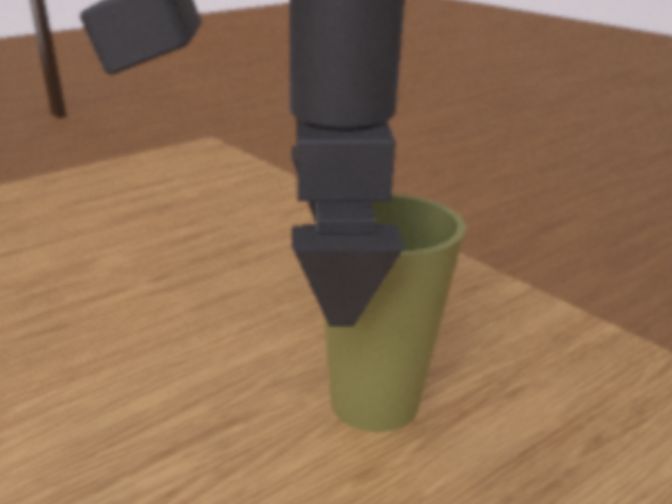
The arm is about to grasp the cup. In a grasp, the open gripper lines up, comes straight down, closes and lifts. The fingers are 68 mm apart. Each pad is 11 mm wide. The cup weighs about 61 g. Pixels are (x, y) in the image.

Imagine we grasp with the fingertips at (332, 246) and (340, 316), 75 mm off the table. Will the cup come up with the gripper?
Yes.
